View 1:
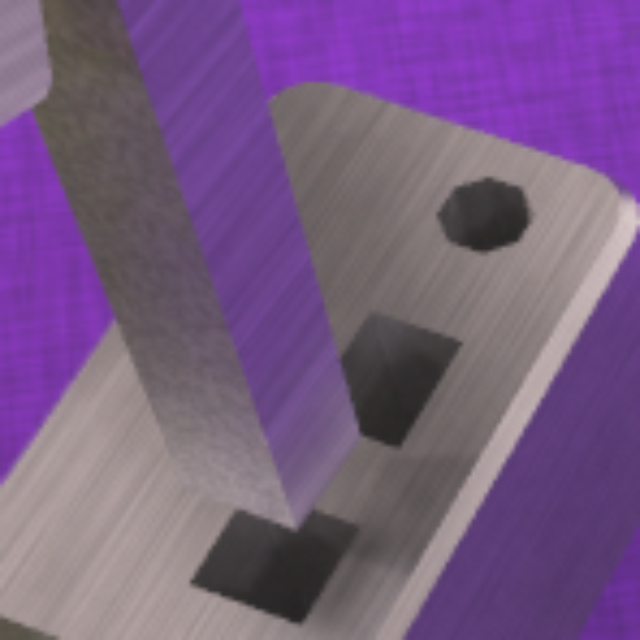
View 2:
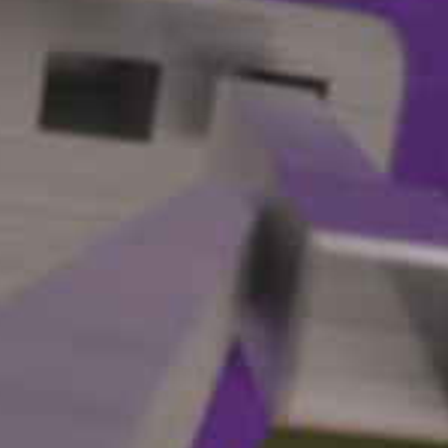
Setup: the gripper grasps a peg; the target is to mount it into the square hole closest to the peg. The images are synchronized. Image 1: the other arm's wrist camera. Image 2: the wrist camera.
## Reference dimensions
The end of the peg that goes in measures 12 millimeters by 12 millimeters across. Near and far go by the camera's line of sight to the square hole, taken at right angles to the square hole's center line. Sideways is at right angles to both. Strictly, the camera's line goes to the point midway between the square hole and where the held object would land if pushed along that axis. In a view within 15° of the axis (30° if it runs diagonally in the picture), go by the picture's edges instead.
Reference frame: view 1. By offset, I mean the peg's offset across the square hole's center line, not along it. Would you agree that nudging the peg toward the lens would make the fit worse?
No
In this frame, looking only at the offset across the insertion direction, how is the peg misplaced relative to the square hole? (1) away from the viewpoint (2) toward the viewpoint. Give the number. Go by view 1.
1
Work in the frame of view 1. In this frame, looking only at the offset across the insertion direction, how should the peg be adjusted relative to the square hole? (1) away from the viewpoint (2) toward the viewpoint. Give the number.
2
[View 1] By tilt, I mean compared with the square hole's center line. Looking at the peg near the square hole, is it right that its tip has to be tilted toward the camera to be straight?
No
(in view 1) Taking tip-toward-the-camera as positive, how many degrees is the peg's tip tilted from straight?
2.9 degrees
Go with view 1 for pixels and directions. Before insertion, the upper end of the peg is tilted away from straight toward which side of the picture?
Right
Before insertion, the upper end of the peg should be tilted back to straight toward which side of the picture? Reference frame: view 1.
Left
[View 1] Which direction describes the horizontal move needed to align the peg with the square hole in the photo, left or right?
Left
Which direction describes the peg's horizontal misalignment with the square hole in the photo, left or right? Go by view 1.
Right
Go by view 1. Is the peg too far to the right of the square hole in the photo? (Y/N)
Y
